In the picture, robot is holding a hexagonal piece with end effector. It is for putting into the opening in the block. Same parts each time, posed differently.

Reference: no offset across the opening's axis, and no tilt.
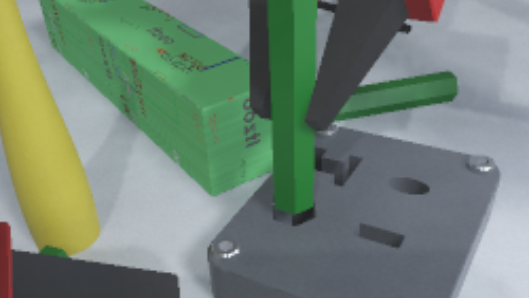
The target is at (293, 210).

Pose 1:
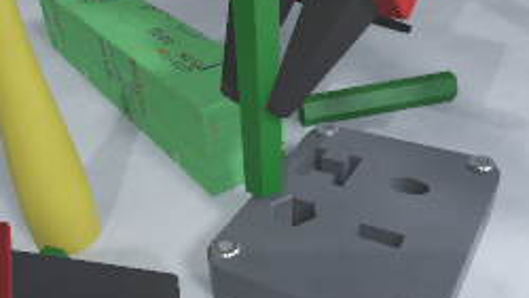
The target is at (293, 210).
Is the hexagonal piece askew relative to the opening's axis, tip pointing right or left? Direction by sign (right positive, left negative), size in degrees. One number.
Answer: 0

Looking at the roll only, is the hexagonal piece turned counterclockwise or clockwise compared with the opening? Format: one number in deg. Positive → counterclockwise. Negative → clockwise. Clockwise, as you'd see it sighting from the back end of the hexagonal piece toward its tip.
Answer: -5

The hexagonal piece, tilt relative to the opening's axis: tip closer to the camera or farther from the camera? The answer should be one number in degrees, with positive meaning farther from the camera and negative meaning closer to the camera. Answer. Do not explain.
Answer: 0
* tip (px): (264, 185)
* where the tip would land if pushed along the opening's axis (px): (264, 194)

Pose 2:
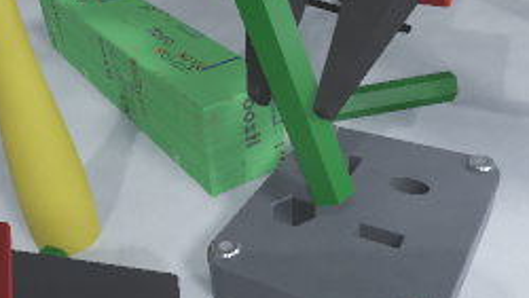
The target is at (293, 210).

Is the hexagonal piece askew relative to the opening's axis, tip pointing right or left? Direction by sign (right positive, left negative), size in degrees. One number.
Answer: +19

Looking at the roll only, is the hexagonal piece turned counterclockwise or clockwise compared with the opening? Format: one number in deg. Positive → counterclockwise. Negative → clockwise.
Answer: +8

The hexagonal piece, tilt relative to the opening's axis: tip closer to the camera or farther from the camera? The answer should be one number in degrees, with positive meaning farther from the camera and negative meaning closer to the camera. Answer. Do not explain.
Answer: -6
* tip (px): (333, 194)
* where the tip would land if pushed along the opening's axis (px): (331, 221)

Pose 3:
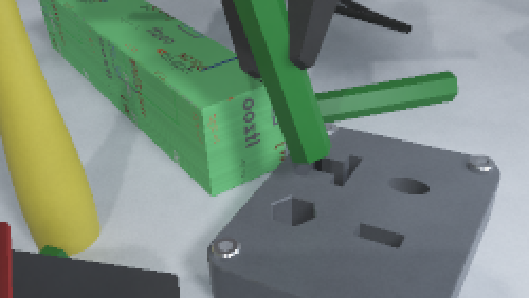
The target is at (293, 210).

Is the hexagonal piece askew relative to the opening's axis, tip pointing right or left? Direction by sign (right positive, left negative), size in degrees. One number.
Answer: +18

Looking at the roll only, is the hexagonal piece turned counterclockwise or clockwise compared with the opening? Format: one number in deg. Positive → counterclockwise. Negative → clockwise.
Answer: -13

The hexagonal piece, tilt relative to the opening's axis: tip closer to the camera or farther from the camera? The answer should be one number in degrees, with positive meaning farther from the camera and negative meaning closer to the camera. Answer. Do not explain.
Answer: -8
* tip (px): (312, 153)
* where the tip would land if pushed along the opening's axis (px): (311, 185)

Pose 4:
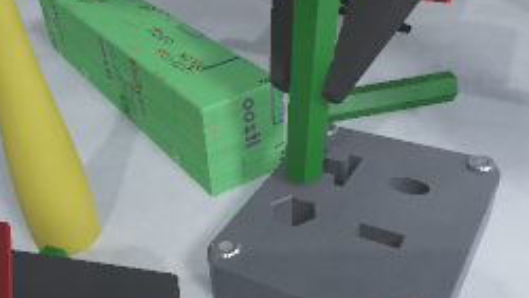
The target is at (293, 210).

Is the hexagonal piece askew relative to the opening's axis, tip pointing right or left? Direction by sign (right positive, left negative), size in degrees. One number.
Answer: -3

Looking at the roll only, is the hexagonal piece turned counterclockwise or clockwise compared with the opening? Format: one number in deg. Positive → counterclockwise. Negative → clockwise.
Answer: -2

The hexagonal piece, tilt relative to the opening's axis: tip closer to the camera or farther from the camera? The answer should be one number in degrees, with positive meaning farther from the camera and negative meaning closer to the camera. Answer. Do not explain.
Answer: +1
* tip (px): (303, 171)
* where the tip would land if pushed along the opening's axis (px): (303, 180)

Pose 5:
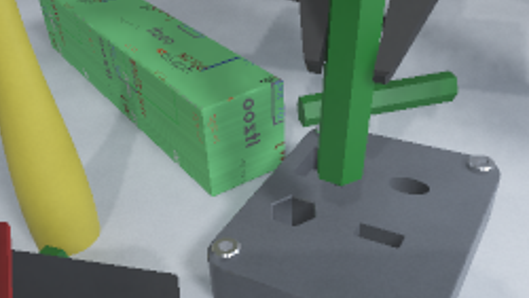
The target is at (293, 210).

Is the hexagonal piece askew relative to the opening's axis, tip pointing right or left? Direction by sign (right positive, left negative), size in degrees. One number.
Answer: -2

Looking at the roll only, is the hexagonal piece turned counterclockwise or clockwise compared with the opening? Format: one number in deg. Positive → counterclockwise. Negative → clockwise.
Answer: -2

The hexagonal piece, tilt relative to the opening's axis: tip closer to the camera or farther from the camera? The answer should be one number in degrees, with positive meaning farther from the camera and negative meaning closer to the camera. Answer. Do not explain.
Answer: -2
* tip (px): (338, 171)
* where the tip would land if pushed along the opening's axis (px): (335, 230)

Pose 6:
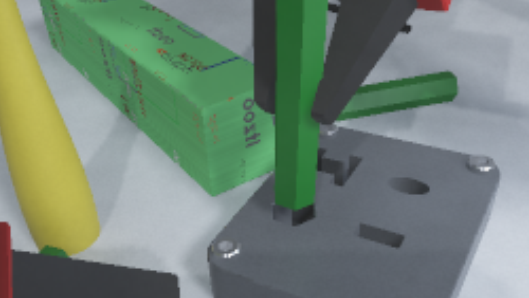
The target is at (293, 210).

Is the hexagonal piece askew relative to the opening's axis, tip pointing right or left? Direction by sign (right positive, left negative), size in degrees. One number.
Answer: -2

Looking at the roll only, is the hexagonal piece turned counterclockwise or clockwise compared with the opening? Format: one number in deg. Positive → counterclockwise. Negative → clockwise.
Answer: -1

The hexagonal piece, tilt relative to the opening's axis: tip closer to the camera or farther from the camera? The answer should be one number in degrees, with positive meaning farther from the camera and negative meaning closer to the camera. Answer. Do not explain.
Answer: +1
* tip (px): (294, 196)
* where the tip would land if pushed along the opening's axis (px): (294, 214)

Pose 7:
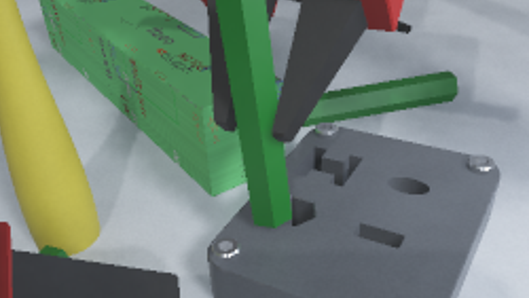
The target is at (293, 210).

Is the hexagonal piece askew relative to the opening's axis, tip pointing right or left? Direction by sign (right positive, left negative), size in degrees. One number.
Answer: +5

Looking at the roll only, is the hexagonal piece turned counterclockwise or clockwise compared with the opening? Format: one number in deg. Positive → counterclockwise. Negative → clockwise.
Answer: +5

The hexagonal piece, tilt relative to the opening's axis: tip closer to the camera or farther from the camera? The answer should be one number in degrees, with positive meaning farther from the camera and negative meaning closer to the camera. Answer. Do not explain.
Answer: -3
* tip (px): (271, 215)
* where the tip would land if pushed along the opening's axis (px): (272, 221)
